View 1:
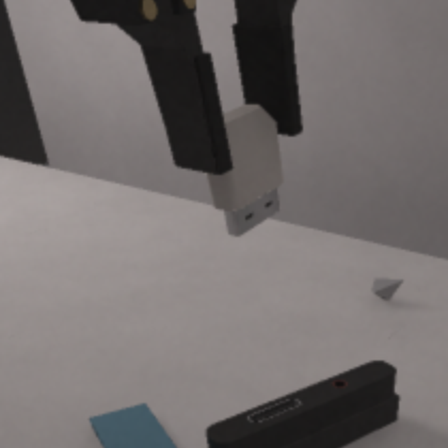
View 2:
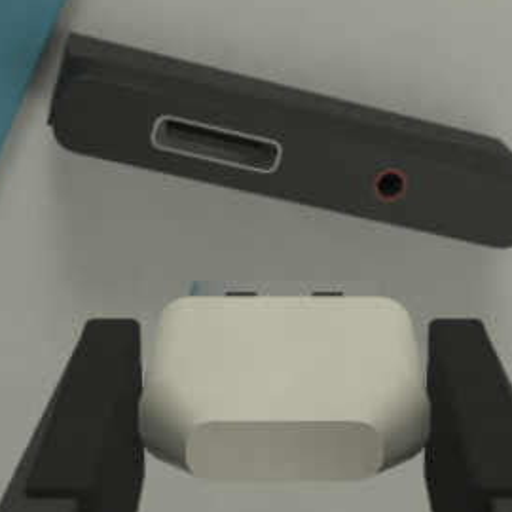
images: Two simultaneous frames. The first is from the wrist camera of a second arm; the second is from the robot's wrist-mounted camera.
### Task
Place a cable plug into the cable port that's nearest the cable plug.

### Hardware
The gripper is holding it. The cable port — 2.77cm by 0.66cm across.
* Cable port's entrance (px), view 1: [274, 410]
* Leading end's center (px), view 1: [254, 221]
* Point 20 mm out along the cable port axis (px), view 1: [272, 373]
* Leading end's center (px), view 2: [284, 299]
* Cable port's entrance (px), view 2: [217, 144]
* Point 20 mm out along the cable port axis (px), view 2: [226, 177]
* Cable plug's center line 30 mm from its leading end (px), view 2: [284, 417]
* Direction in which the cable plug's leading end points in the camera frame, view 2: [0.00, -0.23, 0.97]
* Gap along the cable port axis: 84.3 mm
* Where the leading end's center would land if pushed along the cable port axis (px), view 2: [223, 119]
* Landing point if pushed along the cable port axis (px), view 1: [267, 405]
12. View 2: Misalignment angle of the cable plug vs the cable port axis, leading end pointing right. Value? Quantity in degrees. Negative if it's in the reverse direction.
9
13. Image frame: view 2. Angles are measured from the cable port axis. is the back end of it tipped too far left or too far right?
left
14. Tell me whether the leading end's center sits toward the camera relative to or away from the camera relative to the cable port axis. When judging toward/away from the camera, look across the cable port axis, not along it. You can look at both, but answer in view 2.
Toward
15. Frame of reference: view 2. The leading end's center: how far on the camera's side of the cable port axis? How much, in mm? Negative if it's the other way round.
5.1
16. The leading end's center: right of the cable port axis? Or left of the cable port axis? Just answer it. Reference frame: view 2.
Right
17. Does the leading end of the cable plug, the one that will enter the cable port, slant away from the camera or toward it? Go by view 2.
away
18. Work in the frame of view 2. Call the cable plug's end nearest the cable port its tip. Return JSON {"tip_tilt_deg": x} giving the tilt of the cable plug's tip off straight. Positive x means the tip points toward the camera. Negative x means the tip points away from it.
{"tip_tilt_deg": -3}
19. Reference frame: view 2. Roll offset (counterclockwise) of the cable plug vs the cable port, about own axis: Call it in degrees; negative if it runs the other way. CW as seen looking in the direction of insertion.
17
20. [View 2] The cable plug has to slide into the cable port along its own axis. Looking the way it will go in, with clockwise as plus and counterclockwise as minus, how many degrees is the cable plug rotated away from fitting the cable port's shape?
-17°
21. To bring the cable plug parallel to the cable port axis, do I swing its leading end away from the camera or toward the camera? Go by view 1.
Toward
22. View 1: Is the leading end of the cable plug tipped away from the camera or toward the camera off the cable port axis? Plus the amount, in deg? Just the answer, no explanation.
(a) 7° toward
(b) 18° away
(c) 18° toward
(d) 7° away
d
